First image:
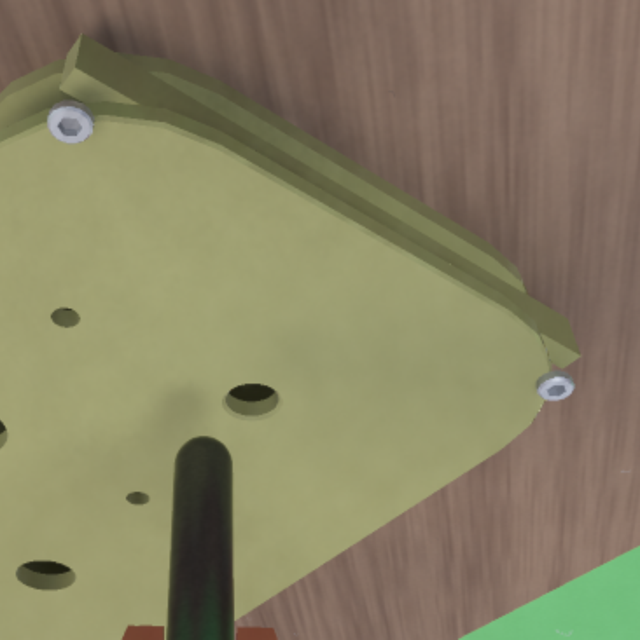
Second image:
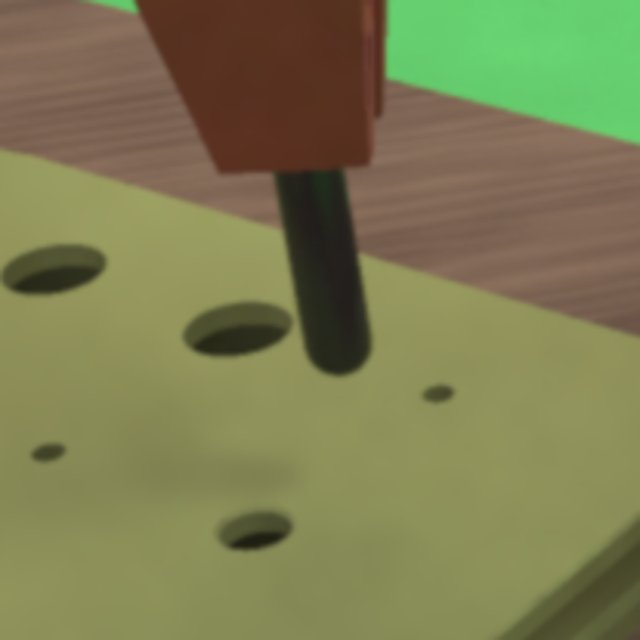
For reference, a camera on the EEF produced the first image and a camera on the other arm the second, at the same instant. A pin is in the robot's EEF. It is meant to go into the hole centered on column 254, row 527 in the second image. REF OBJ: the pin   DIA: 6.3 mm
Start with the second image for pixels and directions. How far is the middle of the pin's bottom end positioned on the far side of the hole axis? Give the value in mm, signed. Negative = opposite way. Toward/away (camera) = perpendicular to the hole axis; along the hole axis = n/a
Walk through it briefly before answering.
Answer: The second image: leading end at [343, 371], hole at [254, 527]
The first image: leading end at [203, 441], hole at [252, 402]
Let g be the gap along the axis, d the offset away from the second image's camera, and s the offset to the right in the second image
s ≈ 10.4 mm
In the second image it looks 12.5 mm out along the axis: 0.84 g + 0.54 d - 0.01 s = 12.5
In the first image it looks -5.3 mm across the axis (right is positive): -0.99 d - 0.16 s = -5.3
Solving: g = 12.6 mm, d = 3.7 mm
Final answer: 3.7
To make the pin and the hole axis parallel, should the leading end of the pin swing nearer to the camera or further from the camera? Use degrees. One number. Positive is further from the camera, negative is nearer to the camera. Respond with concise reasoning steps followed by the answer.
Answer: If it were straight, the pin would be seen about 60° from end-on
It's seen about 60° from end-on
Its rear end leans 60 - 60 = 0°
Final answer: 0
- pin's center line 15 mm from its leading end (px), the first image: [201, 570]
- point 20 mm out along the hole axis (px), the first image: [256, 549]
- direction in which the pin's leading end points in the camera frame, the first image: [0.01, -0.67, 0.75]
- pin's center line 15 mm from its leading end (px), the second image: [318, 226]
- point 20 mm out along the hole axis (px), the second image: [217, 340]
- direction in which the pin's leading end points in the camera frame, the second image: [0.04, 0.82, 0.57]
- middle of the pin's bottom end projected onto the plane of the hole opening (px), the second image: [363, 486]
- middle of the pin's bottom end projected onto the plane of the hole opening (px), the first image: [205, 352]
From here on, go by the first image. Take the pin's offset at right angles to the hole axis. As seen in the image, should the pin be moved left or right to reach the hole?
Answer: Right
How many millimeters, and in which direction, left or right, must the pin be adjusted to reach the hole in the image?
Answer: 5.6 mm, right
